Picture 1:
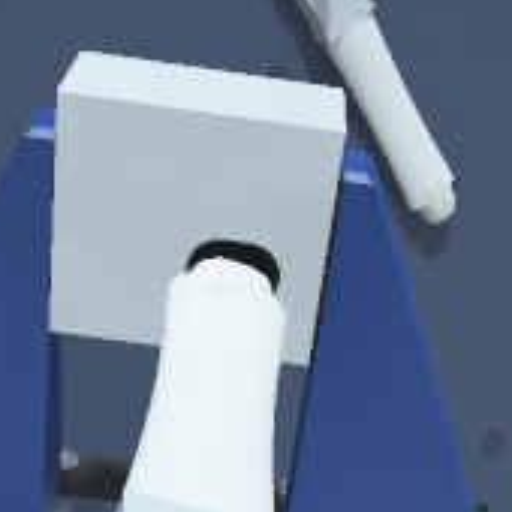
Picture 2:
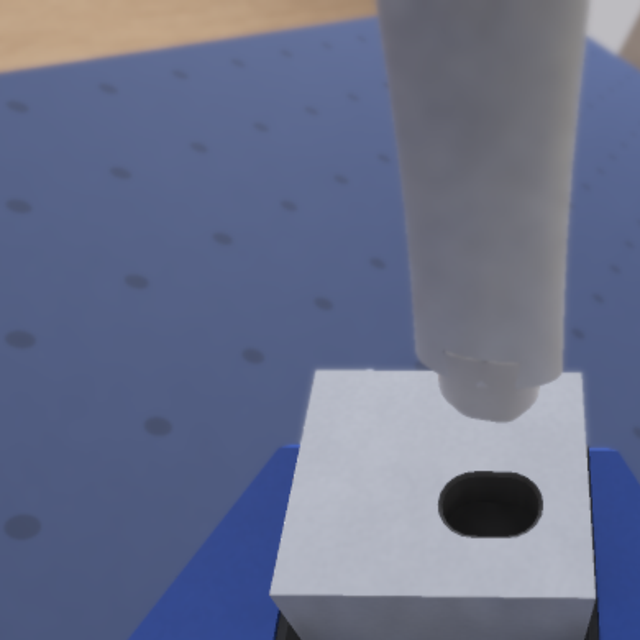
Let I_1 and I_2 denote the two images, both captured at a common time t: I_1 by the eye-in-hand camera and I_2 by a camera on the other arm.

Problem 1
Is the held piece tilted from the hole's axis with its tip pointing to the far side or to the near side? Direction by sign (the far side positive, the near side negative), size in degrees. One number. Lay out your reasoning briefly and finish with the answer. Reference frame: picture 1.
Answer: If it were straight, the held piece would be seen about 22° from end-on
It's seen about 23° from end-on
Its rear end leans 23 - 22 = 1° to the far side, so its tip points to the near side
Answer: -1

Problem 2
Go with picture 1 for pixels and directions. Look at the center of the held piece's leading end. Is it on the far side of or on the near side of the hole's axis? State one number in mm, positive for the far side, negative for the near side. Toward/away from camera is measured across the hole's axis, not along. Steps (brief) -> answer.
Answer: Picture 1: tip at [231, 281], hole at [233, 274]
Picture 2: tip at [489, 400], hole at [490, 503]
Let g be the gap along the axis, d the offset away from picture 1's camera, and s the offset to the right in picture 1
s ≈ -0.1 mm
In picture 1 it looks 0.7 mm out along the axis: 0.37 g + 0.93 d = 0.7
In picture 2 it looks 8.7 mm out along the axis: 0.48 g - 0.87 d - 0.06 s = 8.7
Solving: g = 11.3 mm, d = -3.7 mm
Answer: -3.7

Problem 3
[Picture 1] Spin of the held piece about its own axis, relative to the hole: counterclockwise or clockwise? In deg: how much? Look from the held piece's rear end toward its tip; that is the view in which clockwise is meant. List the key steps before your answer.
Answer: Across its tip, its midline runs from [200, 272] to [260, 291]
Matched to the hole, that would run from [199, 277] to [262, 285]
So it's rolled about 10° clockwise
Answer: clockwise, 10 degrees
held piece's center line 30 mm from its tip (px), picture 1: [210, 433]
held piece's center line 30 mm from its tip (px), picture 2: [481, 41]
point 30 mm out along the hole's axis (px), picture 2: [483, 261]
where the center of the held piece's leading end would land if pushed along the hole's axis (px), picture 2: [491, 470]
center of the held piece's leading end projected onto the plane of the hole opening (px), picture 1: [237, 240]
